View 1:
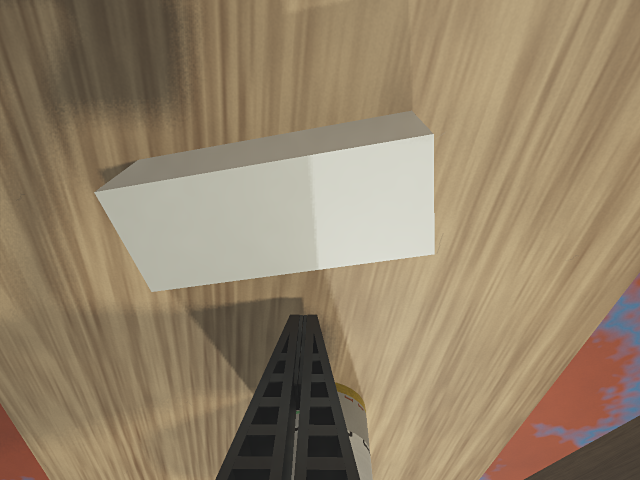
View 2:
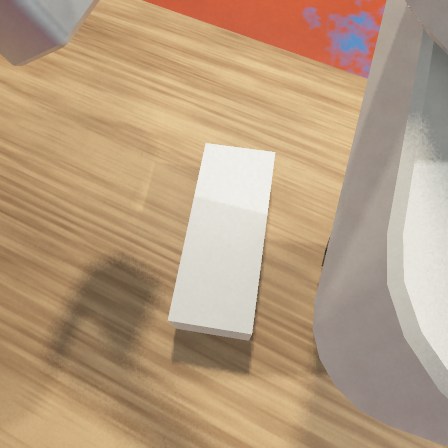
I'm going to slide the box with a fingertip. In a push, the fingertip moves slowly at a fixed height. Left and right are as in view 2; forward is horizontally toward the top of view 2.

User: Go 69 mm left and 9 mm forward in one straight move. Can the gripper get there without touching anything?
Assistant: No.
